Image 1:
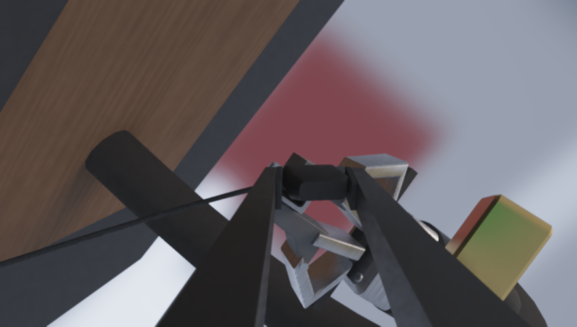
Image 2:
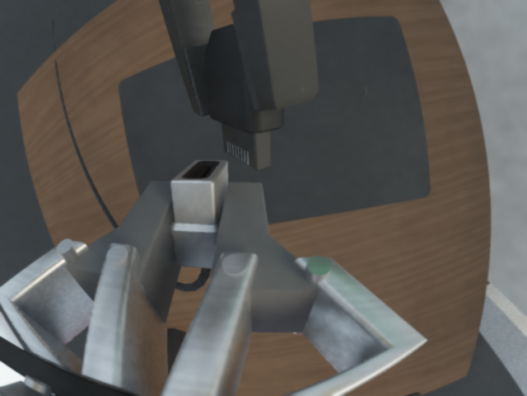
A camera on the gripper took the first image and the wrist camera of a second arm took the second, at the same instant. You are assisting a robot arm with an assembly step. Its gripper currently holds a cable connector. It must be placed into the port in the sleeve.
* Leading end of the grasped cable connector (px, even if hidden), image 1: (304, 170)
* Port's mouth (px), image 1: (288, 190)
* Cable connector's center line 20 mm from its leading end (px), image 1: (314, 181)
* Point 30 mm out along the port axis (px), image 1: (292, 200)
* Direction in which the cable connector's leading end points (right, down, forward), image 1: [-0.17, -0.21, 0.96]
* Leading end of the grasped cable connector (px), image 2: (245, 158)
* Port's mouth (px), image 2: (202, 168)
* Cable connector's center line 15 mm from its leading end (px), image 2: (242, 101)
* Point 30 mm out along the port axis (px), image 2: (202, 57)
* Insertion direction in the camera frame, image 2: [-0.03, 0.93, 0.37]
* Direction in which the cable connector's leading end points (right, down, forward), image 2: [0.03, 0.84, 0.53]
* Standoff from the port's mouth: 3 mm
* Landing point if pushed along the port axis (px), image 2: (245, 169)
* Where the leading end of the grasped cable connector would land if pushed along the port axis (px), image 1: (303, 169)
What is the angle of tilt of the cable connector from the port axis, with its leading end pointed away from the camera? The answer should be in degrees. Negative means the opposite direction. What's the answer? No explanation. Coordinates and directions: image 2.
10
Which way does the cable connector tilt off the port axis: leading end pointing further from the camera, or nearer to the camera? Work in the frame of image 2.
Further
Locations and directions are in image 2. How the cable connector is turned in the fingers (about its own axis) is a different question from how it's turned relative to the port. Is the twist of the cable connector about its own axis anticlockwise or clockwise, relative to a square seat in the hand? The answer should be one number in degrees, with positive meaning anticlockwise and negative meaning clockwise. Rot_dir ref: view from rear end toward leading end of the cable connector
-1
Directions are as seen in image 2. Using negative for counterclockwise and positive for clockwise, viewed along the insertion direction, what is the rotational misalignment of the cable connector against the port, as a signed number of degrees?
-35°
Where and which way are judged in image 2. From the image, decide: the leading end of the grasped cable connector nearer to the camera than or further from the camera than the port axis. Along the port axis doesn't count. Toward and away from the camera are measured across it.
Nearer
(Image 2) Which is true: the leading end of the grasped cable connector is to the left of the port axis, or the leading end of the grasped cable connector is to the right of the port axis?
Right
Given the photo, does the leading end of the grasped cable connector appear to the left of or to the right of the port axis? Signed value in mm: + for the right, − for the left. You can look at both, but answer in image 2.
12
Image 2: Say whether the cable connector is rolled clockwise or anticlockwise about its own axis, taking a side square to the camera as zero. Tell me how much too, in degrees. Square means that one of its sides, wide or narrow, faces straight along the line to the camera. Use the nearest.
30 degrees anticlockwise
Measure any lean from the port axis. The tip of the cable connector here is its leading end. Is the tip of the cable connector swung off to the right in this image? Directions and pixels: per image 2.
Yes.
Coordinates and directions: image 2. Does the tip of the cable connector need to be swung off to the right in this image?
No.
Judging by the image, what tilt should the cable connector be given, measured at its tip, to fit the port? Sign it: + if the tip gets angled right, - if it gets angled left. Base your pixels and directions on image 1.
7°
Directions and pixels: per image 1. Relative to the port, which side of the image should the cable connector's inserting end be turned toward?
Right
